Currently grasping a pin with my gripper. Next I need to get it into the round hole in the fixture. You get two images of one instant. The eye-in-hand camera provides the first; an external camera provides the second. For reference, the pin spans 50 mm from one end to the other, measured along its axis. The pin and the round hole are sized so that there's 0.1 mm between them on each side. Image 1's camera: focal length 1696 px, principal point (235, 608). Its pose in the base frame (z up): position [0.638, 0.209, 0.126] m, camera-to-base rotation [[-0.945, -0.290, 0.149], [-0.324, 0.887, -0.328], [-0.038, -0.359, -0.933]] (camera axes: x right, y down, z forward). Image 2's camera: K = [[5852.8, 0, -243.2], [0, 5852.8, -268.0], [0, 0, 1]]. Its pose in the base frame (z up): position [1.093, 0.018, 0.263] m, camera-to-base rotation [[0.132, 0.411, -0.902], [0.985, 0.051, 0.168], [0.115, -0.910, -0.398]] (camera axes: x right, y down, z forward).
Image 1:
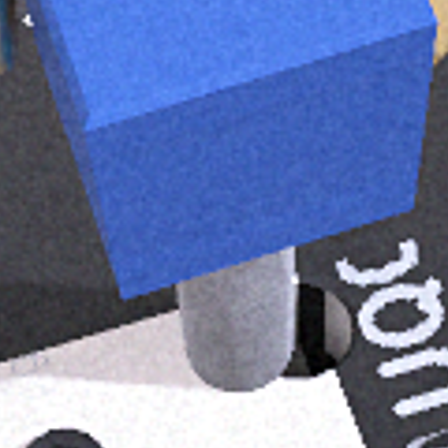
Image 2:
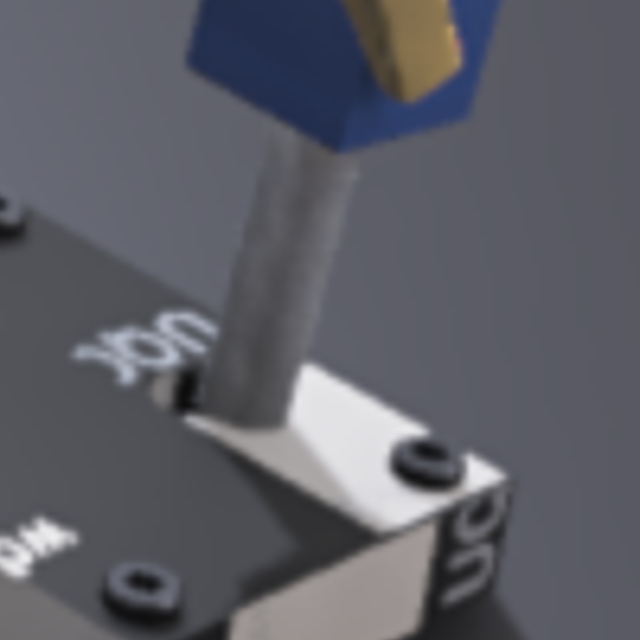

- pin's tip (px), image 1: (239, 343)
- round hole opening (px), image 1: (296, 327)
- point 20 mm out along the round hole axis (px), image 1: (295, 172)
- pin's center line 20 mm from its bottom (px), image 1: (228, 216)
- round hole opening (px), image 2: (199, 392)
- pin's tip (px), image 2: (242, 409)
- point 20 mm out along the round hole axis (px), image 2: (233, 191)
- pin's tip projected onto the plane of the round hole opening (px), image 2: (241, 414)
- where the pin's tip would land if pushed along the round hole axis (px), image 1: (239, 347)

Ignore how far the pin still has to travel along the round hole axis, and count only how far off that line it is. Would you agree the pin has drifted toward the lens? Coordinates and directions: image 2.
Yes

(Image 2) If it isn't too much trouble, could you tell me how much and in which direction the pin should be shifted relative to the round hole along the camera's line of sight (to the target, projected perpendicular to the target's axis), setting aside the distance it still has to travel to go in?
2.7 mm away from the camera

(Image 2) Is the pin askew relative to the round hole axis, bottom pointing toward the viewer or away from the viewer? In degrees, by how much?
3° toward

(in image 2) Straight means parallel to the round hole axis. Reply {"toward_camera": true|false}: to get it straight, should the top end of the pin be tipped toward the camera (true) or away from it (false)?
{"toward_camera": true}

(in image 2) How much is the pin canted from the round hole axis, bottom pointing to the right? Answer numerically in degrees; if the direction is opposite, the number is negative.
-5

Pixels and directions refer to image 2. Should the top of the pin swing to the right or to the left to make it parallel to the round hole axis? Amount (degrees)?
5° left

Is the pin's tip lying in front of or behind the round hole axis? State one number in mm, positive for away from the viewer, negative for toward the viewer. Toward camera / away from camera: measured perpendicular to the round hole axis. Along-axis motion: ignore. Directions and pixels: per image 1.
-1.5
